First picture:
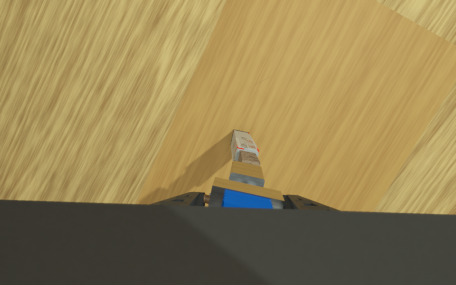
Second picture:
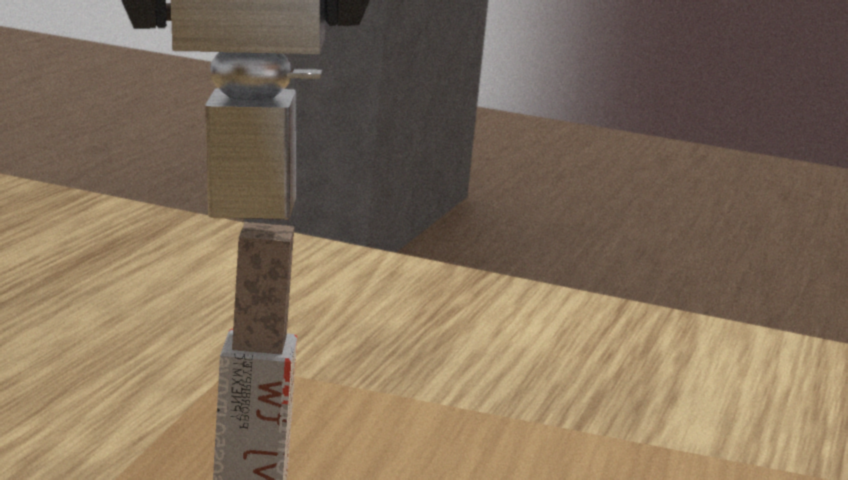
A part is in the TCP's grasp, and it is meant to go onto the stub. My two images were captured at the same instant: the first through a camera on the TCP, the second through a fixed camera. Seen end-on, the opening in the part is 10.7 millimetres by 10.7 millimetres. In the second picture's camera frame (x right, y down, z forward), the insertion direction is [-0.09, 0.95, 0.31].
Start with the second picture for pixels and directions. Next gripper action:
Swing the part's back end 4° right, pivoting on its leading end. Move the part 3.1 mm right and 2.7 mm to the far side. Then slide it straight on.
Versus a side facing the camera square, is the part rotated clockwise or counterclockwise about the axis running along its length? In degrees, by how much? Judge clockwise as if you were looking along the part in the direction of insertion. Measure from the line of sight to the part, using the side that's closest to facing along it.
clockwise, 7°
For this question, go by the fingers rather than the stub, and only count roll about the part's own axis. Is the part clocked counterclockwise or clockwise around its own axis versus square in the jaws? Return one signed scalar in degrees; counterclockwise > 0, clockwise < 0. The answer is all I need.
-11
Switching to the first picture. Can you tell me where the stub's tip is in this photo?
(249, 169)
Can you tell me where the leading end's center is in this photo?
(244, 177)
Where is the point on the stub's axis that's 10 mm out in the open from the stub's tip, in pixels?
(251, 175)
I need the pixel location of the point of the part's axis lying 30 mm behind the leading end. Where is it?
(244, 198)
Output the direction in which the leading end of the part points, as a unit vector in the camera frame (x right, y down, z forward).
[0.06, -0.18, 0.98]
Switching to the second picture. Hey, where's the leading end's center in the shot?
(253, 207)
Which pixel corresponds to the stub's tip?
(266, 231)
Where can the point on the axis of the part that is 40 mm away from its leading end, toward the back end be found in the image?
(249, 9)
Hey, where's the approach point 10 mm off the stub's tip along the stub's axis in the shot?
(269, 184)
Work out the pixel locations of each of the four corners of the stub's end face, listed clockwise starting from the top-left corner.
(244, 221), (294, 226), (289, 241), (238, 237)
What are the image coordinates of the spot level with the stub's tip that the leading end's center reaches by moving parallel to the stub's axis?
(251, 234)
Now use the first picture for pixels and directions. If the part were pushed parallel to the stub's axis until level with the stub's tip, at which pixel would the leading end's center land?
(243, 173)
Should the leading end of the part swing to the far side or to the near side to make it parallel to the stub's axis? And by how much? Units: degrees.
near side, 2°
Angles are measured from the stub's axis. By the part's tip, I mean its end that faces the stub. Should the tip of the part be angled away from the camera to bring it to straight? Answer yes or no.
no
